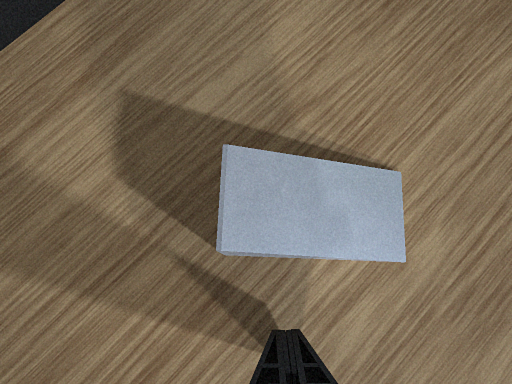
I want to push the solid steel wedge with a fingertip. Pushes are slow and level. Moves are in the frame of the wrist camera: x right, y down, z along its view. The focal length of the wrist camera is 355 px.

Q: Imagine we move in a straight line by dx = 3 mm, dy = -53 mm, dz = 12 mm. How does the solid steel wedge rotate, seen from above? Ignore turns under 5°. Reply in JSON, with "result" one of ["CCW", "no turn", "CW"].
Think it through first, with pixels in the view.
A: The push goes from [285, 345] to [290, 220].
In the view, it goes mostly up.
The center of mass is at [291, 208].
The push's line passes through the center of mass.
Pushing up, through the center of mass, slides it with almost no turn.
Answer: {"result": "no turn"}

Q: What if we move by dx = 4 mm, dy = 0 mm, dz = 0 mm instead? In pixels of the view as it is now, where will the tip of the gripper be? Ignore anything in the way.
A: [295, 345]

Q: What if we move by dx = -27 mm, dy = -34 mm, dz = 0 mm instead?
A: [224, 268]

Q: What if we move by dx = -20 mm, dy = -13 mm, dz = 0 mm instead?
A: [240, 314]
